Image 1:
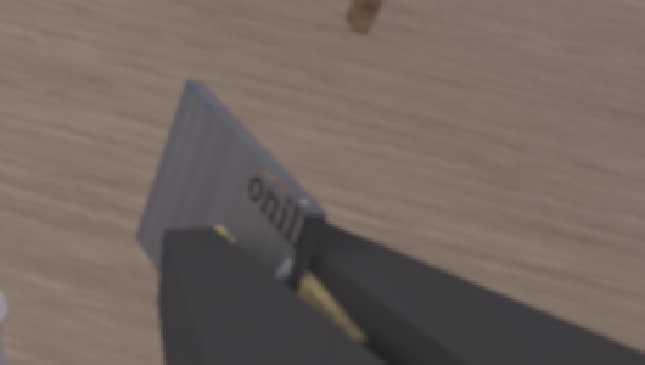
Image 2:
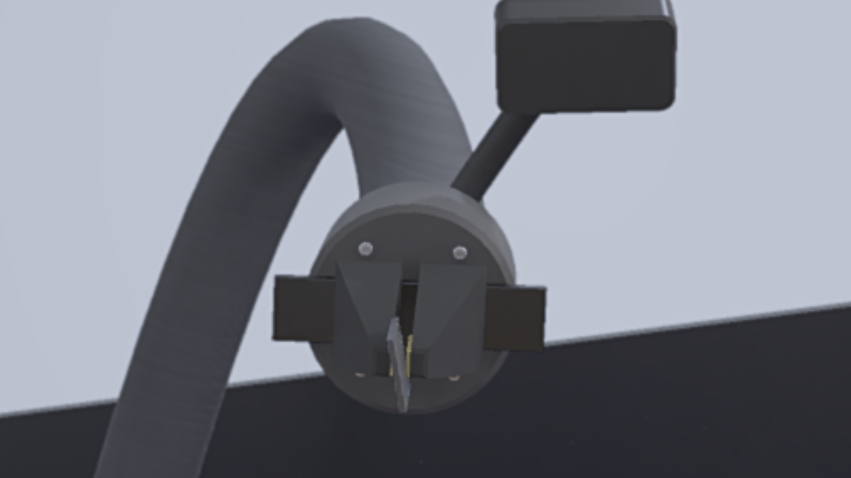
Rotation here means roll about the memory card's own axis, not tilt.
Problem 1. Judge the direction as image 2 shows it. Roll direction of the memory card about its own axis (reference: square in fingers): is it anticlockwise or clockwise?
anticlockwise
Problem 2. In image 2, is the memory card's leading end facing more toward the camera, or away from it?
toward
